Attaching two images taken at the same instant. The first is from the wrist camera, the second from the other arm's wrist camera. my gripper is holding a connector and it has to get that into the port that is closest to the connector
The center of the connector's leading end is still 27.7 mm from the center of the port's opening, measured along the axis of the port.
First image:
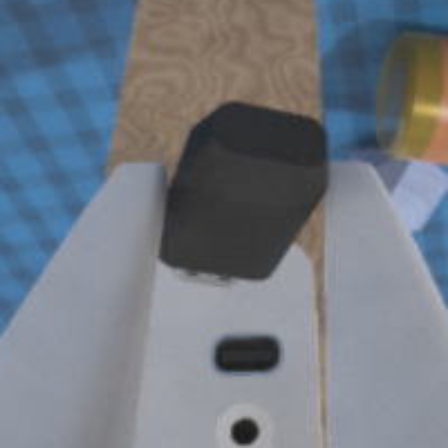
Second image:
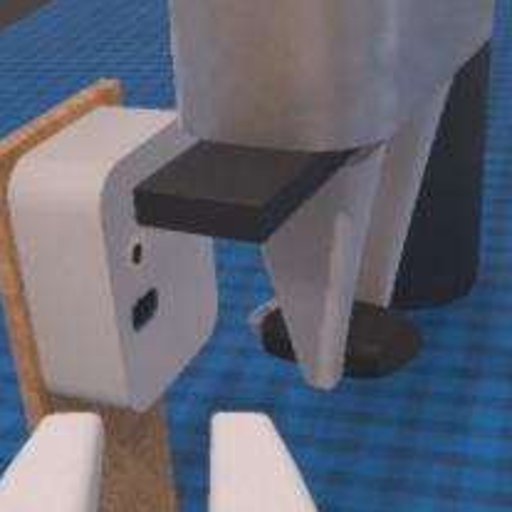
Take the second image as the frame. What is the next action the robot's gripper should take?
Tilt the connector's back end 4° up in the image and 21° farther from the camera, pivoting on its tip. Move the connector 2.7 mm down in the image and 2.6 mm closer to the camera. Then slide it straight in.
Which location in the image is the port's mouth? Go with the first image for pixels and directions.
(247, 354)
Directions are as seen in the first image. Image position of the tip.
(205, 266)
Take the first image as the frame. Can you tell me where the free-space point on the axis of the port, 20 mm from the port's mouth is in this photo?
(236, 289)
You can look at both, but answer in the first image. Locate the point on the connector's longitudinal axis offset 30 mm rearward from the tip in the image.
(260, 157)
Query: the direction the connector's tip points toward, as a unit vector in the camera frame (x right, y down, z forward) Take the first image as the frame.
[-0.28, 0.58, 0.77]
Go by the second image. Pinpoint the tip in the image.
(266, 315)
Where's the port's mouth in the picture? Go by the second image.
(144, 308)
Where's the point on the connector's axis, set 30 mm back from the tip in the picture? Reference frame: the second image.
(378, 344)
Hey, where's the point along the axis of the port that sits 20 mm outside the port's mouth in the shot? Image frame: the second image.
(226, 322)
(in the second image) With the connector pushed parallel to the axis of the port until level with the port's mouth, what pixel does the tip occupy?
(152, 297)
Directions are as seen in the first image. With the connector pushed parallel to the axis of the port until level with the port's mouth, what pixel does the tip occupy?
(225, 359)
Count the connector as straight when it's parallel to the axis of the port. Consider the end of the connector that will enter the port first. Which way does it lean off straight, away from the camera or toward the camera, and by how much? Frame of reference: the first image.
Away from the camera, 12°
